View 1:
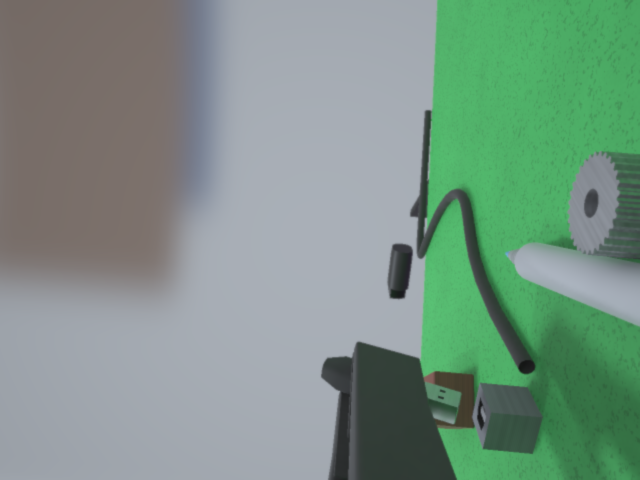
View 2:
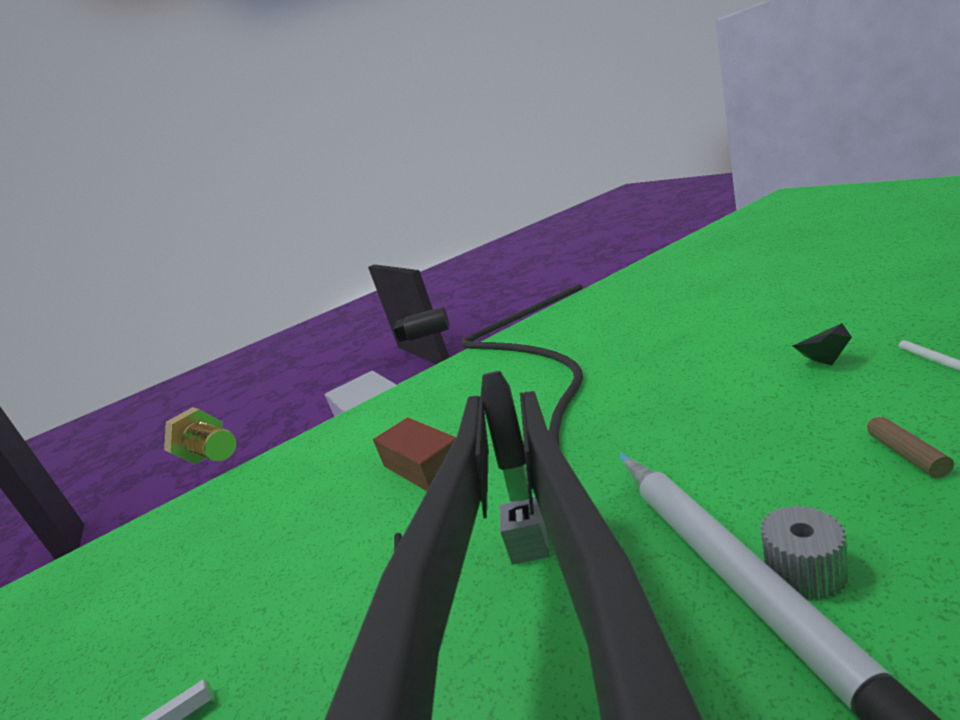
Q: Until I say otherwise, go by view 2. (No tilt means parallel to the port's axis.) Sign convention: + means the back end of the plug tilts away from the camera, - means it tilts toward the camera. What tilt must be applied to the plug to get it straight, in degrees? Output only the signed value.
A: -17
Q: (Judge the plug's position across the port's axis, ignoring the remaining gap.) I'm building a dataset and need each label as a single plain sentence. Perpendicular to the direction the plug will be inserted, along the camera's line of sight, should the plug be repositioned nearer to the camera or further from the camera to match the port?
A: It should be repositioned further from the camera.
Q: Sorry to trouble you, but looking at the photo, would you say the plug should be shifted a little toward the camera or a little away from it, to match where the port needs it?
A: away
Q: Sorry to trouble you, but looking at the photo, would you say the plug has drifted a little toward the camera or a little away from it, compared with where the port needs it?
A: toward
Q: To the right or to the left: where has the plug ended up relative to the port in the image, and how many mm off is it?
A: To the right, 2 mm
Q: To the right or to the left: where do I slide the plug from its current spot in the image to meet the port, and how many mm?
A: To the left, 2 mm
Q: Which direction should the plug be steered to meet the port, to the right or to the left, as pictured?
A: It should be steered to the left.
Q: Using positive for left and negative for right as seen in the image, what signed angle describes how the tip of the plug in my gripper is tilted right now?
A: 5°
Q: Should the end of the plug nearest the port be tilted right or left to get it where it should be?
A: right
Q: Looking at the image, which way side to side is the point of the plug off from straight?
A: Left
